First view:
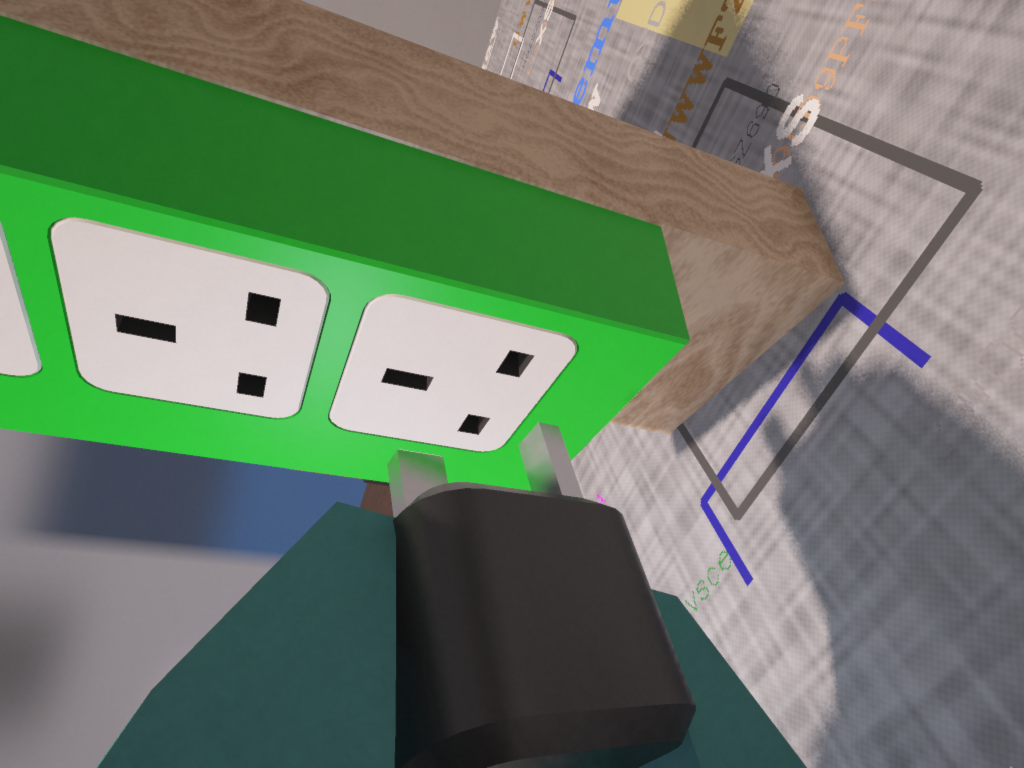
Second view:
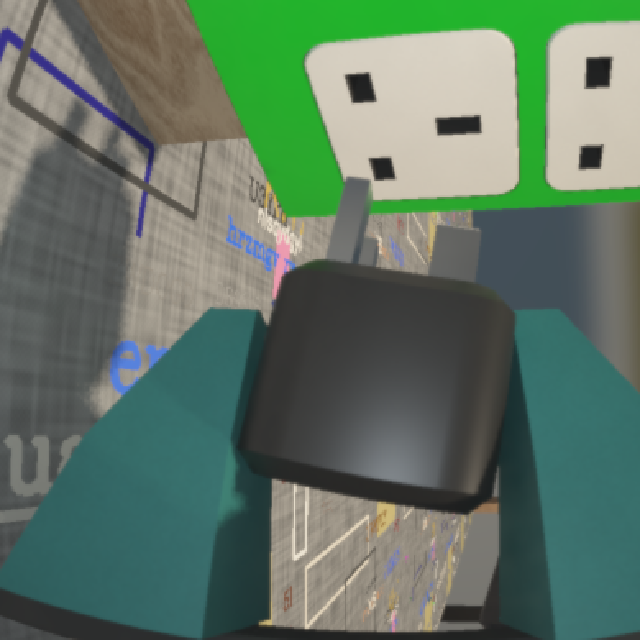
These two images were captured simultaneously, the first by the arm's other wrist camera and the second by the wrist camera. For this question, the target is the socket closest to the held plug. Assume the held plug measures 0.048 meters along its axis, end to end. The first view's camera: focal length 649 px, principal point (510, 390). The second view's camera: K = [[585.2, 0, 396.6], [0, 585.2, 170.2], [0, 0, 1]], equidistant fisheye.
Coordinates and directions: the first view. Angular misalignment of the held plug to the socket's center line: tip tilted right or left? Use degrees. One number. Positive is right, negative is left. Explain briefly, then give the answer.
Tip at (456, 464)
30 mm back along its center line: (492, 642)
If it were straight, that would be at (454, 654)
The difference has a component of 37.1 px right
At about 7.24 px/mm, that's 37.1 / 7.24 = 5.1 mm
Its tail end leans asin(5.1 / 30) = 10° that way, so its tip points left
So: -10

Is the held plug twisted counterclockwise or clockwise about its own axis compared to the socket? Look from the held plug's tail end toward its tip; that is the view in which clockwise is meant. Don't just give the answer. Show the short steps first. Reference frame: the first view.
Across its tip, its midline runs from (391, 454) to (513, 473)
Matched to the socket, that would run from (387, 461) to (518, 466)
So it's rolled about 10° clockwise
So: Clockwise

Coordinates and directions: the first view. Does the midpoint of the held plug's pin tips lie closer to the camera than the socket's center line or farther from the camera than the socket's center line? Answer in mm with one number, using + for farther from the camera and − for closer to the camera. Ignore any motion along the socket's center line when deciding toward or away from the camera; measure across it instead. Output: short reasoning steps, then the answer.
The first view: tip at (456, 464), socket at (446, 387)
The second view: tip at (417, 224), socket at (420, 128)
Let g be the gap along the axis, d the offset away from the first view's camera, and s the offset to the right in the first view
s ≈ 1.9 mm
In the first view it looks 12.7 mm out along the axis: 0.82 g + 0.57 d - 0.01 s = 12.7
In the second view it looks 17.1 mm out along the axis: 0.69 g - 0.63 d + 0.35 s = 17.1
Solving: g = 19.1 mm, d = -5.2 mm
So: -5.2

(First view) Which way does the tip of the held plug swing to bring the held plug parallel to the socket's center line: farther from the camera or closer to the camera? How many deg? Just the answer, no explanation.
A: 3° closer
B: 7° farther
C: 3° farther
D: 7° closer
D

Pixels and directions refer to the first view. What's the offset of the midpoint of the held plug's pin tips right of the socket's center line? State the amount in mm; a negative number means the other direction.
1.9

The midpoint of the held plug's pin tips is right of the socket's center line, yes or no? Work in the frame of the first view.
Yes

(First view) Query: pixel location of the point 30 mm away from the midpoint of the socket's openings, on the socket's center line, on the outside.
(443, 538)

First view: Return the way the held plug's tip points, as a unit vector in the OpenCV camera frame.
[-0.22, -0.74, 0.63]

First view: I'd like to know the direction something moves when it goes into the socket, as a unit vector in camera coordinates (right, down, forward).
[-0.04, -0.82, 0.57]

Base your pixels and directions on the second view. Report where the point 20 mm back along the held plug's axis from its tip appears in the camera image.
(397, 330)

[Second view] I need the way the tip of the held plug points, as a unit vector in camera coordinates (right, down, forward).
[0.18, -0.84, 0.52]

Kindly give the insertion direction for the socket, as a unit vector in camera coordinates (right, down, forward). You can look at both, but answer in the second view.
[0.08, -0.74, 0.67]

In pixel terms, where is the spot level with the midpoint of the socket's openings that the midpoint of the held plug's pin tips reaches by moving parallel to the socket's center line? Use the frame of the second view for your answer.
(422, 147)

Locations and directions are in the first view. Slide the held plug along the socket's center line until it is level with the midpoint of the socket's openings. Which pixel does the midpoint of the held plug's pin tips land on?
(456, 371)

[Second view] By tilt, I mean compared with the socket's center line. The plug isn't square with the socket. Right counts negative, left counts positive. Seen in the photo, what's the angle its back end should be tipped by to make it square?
-6°

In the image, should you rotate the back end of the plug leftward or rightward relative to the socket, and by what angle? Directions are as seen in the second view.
Rightward, 6°

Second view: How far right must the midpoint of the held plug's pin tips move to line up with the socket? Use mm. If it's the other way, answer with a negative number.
-0.8

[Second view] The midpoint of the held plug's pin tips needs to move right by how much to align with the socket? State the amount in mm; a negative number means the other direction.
-0.8
